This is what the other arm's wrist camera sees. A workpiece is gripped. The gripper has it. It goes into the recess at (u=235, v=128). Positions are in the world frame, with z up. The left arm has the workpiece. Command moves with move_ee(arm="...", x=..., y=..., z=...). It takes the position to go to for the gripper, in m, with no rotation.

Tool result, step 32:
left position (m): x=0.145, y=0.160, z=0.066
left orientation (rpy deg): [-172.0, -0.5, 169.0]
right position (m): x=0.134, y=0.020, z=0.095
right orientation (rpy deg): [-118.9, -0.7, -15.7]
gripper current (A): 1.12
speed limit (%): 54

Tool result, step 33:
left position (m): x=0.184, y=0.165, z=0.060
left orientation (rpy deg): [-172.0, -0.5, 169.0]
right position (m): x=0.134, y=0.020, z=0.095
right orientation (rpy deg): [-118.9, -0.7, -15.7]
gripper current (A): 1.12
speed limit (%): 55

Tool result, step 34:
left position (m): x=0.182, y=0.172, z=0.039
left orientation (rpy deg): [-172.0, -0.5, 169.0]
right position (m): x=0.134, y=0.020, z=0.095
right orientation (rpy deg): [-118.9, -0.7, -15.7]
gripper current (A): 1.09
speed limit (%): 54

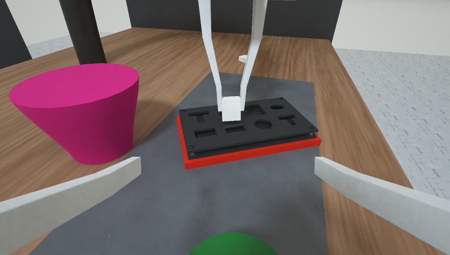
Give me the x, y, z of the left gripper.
x=0.182, y=0.172, z=0.039
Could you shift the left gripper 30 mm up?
move_ee(arm="left", x=0.182, y=0.172, z=0.069)
